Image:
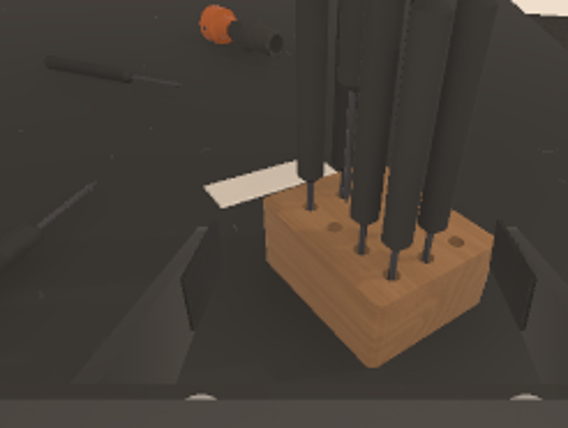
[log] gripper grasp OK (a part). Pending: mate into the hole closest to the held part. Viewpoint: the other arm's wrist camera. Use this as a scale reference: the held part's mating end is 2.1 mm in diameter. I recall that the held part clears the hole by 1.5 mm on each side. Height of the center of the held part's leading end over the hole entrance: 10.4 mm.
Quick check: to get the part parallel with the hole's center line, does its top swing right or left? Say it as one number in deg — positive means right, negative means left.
0

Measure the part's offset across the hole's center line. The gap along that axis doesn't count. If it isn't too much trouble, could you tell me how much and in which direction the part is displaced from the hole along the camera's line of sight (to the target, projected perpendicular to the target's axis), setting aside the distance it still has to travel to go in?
2.7 mm toward the camera

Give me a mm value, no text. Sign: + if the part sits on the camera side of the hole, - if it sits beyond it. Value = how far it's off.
2.7

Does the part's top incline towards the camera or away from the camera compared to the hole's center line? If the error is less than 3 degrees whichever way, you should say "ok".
ok
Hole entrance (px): [334, 226]
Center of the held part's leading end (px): [346, 203]
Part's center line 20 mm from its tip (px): [350, 138]
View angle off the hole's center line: 53 degrees
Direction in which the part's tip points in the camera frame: [-0.06, 0.78, 0.63]
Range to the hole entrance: 14.5 cm
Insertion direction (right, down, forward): [-0.06, 0.78, 0.63]
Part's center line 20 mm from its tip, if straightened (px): [350, 138]
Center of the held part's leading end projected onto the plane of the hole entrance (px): [344, 233]
